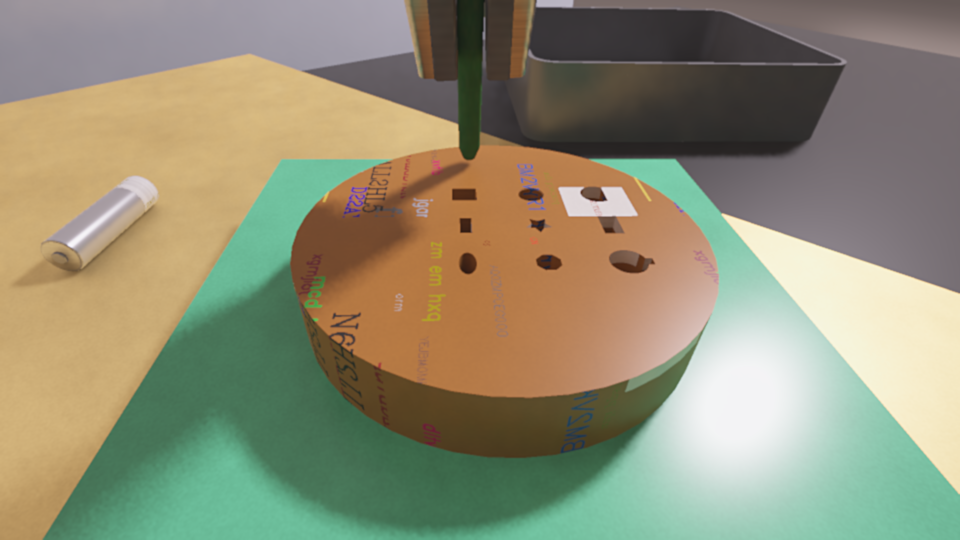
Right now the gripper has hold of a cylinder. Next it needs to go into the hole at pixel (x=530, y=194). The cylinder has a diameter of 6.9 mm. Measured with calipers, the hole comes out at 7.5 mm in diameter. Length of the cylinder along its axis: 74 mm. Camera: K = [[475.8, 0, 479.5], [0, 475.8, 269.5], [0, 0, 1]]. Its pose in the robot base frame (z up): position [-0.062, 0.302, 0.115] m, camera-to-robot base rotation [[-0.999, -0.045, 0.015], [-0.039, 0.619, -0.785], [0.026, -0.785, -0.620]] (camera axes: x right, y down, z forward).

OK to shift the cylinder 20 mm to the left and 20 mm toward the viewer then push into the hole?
No. That move goes the wrong way. Tilt the cylinder's top 17° away from the viewer, pivoting on its lower end. Shift the cylinder 20 mm to the right and 20 mm toward the viewer. Then slide it straight in.
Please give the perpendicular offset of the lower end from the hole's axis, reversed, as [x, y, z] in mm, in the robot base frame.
[-19.6, 19.9, 0.0]
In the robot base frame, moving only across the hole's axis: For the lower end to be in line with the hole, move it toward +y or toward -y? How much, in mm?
+y, 20 mm
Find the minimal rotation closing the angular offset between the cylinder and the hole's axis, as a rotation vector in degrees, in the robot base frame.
[17, 1, 0]
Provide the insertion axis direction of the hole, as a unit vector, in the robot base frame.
[0.00, 0.00, -1.00]
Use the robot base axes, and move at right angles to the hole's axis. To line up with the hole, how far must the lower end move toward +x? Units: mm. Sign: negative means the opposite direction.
-20
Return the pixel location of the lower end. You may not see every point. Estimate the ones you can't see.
(469, 156)
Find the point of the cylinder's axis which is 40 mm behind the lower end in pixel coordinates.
(470, 38)
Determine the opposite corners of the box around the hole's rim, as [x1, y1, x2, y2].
[518, 188, 542, 200]
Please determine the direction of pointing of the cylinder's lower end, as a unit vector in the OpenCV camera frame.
[-0.03, 0.57, 0.82]
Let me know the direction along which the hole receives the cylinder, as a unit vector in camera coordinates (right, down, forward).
[-0.03, 0.78, 0.62]
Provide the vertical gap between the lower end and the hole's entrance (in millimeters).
2 mm
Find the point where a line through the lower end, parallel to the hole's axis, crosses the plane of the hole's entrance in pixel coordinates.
(468, 162)
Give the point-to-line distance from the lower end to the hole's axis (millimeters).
28 mm
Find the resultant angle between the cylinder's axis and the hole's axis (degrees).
17°
